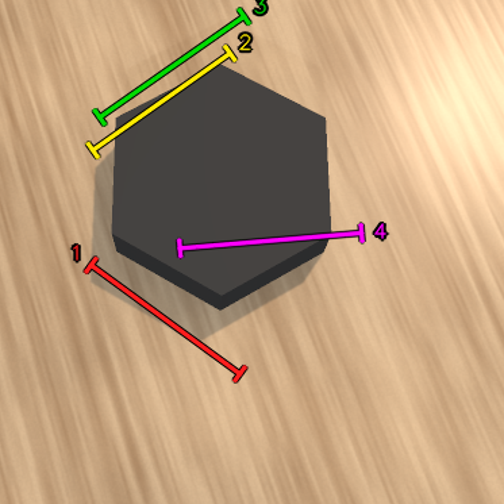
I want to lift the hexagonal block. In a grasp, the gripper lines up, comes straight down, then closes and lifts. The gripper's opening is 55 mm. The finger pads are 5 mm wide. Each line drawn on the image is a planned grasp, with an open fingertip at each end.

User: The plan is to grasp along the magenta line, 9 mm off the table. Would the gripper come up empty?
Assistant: Yes.
